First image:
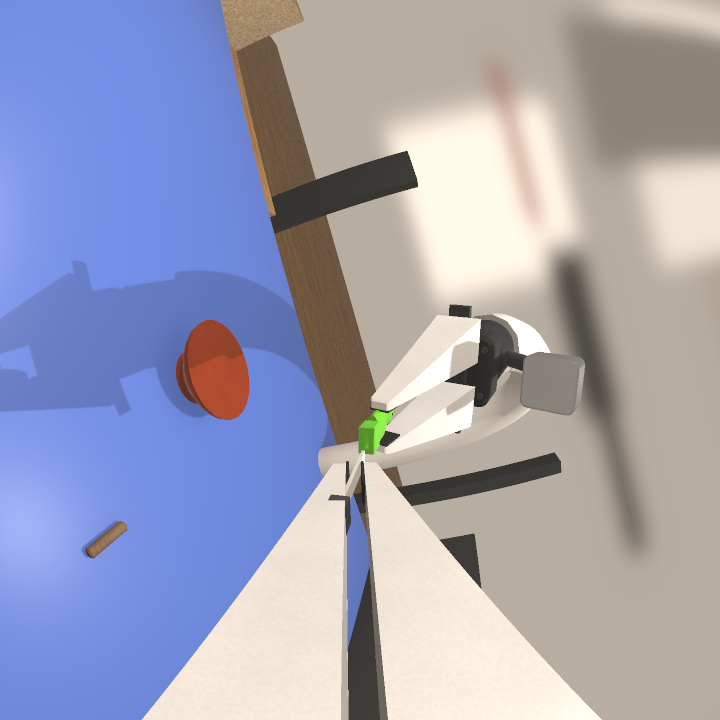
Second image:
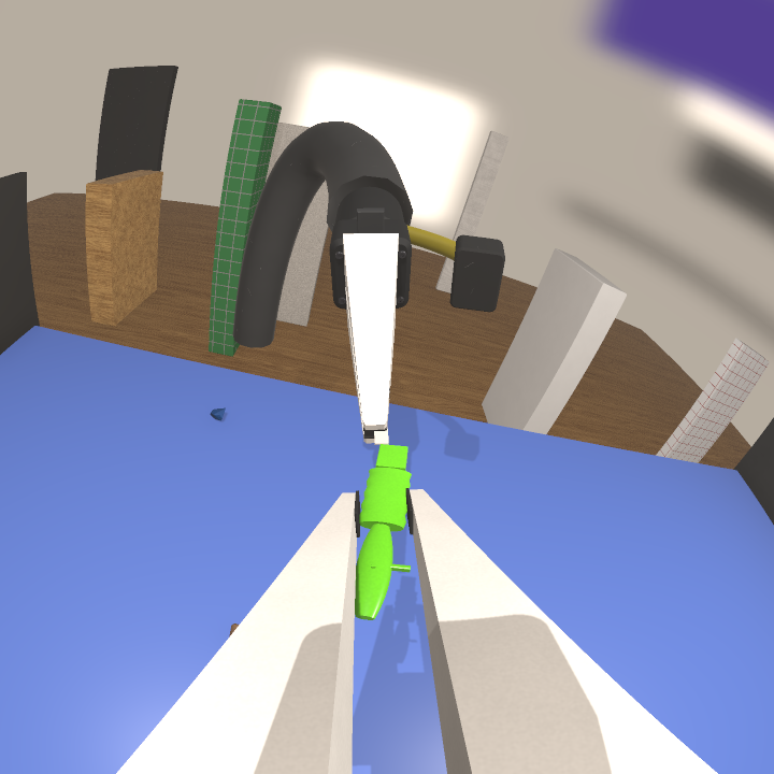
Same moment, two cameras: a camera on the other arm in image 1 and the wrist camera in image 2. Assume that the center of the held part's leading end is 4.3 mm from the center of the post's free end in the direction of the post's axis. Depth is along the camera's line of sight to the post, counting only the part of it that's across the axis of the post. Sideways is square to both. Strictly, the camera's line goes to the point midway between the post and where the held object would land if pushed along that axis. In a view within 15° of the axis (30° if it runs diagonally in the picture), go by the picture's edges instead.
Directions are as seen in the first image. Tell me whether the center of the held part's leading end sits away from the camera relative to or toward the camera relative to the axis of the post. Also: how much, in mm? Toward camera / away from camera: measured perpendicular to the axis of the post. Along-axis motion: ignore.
4.2 mm toward
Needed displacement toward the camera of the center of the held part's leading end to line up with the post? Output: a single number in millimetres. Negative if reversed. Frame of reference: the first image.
-4.2
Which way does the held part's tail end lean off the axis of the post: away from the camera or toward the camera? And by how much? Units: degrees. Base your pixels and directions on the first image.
9° away
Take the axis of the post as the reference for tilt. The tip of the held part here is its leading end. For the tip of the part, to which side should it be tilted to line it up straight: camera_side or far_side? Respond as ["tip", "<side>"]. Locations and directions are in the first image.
["tip", "far_side"]
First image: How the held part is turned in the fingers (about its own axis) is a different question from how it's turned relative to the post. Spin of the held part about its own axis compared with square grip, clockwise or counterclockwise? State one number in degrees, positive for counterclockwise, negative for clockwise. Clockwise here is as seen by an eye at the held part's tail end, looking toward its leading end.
-3
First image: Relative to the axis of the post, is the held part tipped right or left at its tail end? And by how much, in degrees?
4° right
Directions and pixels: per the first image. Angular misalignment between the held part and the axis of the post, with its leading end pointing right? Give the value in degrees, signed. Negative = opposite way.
-4
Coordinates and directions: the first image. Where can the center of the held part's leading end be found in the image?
(366, 441)
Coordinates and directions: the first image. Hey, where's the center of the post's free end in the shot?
(363, 456)
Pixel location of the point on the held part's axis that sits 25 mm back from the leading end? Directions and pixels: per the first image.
(377, 426)
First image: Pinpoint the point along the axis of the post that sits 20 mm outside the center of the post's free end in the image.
(372, 434)
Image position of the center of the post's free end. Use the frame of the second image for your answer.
(381, 444)
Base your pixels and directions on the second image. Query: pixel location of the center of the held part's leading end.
(393, 450)
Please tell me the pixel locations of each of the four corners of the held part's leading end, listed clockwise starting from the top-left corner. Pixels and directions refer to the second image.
(380, 443), (408, 446), (407, 458), (380, 455)
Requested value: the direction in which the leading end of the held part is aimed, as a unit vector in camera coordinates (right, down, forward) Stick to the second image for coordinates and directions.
[0.12, -0.54, 0.83]
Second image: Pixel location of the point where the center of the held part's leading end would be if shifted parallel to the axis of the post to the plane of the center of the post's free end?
(393, 443)
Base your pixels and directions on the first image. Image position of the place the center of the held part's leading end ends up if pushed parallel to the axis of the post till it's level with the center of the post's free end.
(364, 446)
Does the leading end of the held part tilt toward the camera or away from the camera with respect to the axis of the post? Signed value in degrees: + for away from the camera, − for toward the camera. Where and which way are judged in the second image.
+1
